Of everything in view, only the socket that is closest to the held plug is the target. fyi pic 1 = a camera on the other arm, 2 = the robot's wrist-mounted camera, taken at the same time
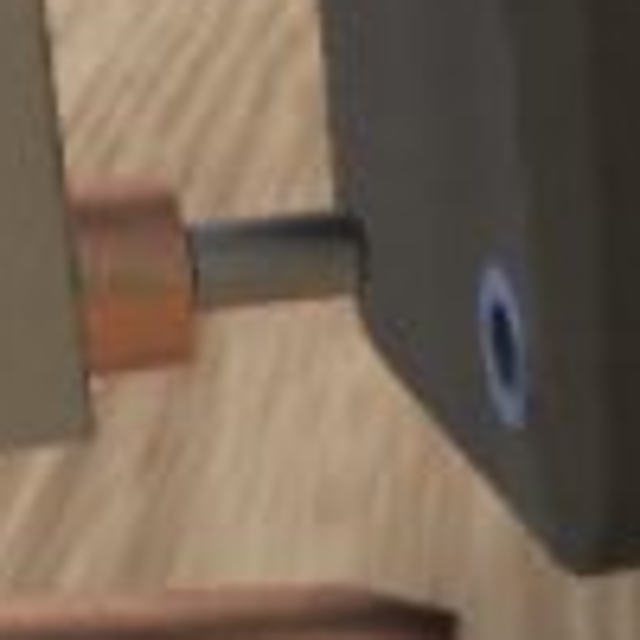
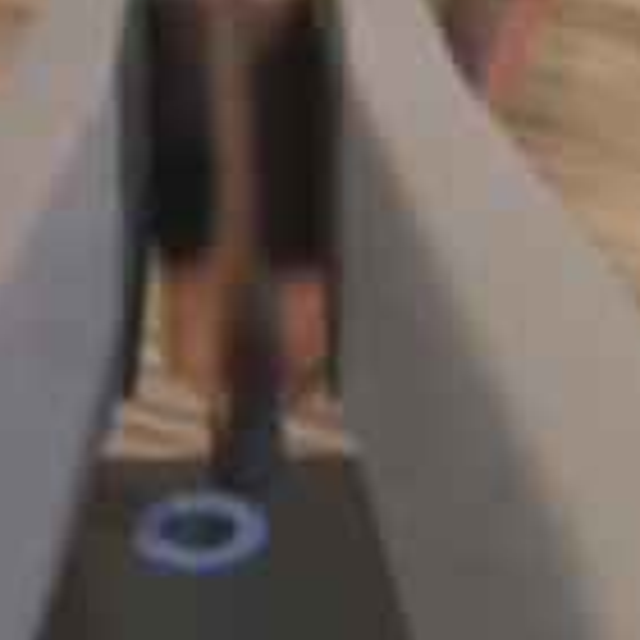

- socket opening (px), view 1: [504, 347]
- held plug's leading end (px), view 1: [361, 250]
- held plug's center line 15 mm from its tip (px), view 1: [104, 276]
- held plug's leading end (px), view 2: [248, 485]
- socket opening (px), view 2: [199, 530]
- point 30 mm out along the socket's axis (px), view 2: [189, 166]
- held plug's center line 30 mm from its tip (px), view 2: [234, 101]
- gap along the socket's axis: 7 mm
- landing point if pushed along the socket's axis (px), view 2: [250, 573]
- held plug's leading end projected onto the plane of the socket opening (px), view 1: [480, 237]
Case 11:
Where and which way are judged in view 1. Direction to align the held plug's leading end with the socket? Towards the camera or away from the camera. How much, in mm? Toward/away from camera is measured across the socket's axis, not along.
towards, 2 mm
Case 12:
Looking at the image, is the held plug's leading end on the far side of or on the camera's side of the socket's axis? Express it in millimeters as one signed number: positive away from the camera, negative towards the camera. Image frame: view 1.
2
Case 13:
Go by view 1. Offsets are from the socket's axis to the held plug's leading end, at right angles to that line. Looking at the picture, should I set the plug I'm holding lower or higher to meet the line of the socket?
lower
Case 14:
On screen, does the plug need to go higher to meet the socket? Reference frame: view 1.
No
